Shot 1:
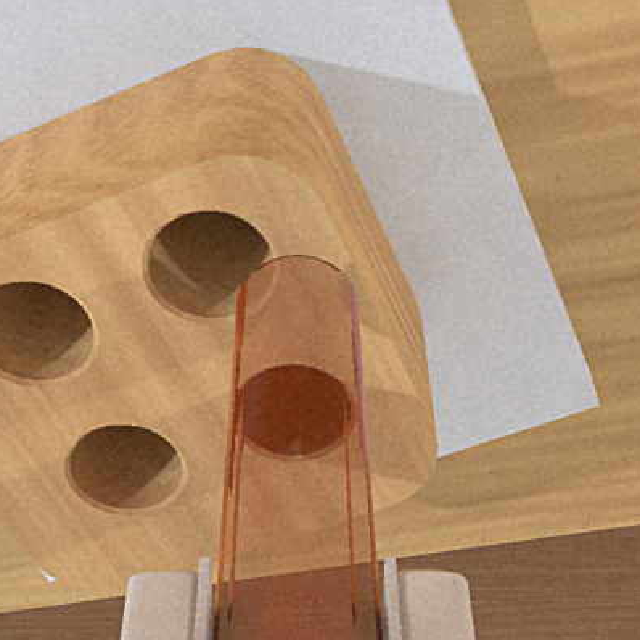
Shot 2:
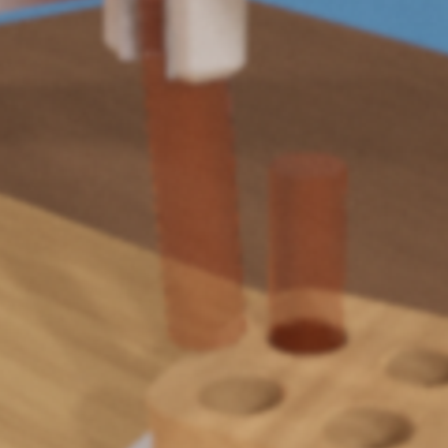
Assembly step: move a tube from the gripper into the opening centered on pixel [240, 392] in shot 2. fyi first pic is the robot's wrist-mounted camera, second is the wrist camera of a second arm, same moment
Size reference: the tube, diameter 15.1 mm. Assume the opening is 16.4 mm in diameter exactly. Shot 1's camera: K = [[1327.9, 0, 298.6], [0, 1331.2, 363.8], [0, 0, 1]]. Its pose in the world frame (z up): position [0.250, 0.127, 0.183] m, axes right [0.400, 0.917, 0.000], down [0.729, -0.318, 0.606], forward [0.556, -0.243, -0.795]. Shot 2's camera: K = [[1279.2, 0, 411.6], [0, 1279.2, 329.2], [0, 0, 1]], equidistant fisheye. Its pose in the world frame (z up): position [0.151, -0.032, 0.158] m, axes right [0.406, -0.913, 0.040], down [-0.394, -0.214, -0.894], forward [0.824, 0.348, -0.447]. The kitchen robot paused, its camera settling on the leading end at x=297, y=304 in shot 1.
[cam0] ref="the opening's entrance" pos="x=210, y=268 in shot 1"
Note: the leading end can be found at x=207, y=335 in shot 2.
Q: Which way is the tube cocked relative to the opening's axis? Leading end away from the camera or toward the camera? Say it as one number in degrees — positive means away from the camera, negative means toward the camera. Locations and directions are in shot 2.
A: 2

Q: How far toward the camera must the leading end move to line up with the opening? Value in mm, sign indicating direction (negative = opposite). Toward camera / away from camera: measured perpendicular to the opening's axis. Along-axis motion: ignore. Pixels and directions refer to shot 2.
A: 9

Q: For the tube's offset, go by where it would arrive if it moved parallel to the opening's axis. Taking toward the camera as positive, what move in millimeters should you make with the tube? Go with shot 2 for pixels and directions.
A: 9 mm

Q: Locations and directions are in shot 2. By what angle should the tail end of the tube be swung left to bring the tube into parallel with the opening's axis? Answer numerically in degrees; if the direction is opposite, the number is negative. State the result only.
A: -3

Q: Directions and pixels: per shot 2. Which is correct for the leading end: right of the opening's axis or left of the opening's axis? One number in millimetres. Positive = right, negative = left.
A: -6

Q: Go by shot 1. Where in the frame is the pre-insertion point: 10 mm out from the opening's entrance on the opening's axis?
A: x=206, y=313

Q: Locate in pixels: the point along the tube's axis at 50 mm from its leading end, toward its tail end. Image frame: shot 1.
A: x=297, y=585

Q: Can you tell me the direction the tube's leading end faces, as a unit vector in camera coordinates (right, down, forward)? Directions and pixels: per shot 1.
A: [0.00, -0.56, 0.83]

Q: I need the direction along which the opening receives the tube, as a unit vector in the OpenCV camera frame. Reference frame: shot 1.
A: [0.00, -0.61, 0.80]

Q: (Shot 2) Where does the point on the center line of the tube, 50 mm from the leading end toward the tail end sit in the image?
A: x=187, y=86

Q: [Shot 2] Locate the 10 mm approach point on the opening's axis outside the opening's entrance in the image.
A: x=239, y=345

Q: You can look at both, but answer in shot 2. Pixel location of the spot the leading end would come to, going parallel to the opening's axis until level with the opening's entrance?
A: x=208, y=369

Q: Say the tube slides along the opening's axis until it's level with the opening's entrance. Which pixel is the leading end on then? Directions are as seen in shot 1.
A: x=297, y=270

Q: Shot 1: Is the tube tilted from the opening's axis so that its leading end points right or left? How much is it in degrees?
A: 0°
